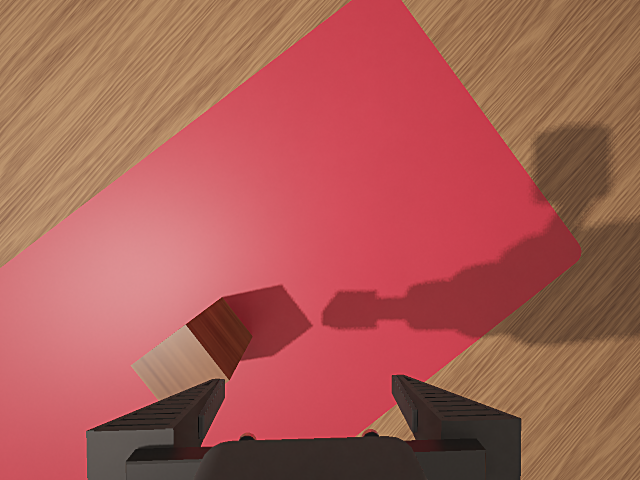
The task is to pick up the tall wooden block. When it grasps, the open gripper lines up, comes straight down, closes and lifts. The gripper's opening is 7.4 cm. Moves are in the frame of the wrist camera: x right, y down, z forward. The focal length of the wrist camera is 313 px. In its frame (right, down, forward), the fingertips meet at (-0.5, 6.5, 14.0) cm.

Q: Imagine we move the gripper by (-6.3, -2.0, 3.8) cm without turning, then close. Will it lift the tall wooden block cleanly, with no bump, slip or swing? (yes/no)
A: no

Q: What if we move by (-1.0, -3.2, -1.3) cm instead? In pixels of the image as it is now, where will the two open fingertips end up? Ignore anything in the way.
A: (190, 323) and (374, 320)
